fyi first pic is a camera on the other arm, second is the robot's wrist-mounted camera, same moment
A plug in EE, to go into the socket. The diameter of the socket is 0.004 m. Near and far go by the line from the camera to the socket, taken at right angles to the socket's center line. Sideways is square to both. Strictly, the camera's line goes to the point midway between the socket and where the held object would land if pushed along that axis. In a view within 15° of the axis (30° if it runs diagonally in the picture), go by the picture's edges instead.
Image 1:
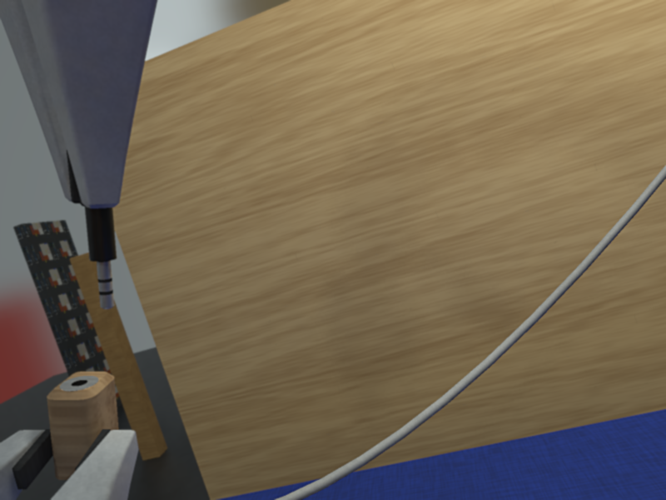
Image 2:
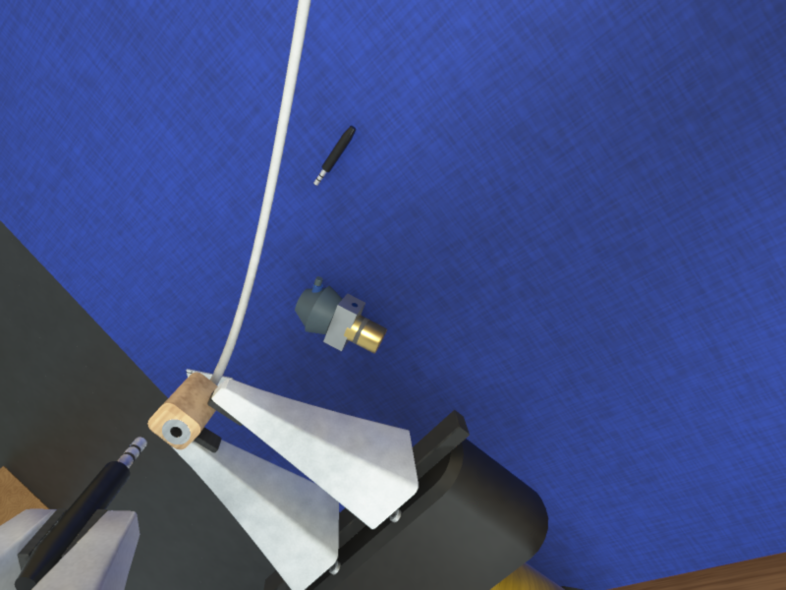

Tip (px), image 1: (107, 307)
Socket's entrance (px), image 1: (79, 383)
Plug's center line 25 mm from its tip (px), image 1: (99, 219)
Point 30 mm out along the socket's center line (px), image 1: (69, 275)
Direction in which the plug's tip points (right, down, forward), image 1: [-0.01, 0.98, 0.20]
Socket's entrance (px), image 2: (176, 431)
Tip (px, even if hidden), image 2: (141, 441)
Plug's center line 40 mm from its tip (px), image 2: (55, 549)
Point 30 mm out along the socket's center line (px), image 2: (128, 492)
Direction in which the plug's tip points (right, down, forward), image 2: [0.00, -0.31, 0.95]
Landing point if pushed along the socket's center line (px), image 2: (171, 407)
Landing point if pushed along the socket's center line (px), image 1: (113, 373)
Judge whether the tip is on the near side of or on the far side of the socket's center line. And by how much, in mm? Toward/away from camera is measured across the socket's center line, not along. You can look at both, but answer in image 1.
Far side, 2.6 mm
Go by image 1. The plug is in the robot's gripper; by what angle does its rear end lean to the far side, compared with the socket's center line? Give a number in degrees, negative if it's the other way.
-2
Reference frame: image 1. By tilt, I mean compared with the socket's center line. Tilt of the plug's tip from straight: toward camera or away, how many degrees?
Away, 2°
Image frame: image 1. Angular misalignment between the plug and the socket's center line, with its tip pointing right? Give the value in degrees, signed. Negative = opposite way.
0
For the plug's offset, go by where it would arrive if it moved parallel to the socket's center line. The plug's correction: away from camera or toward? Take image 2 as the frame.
Away from the camera.
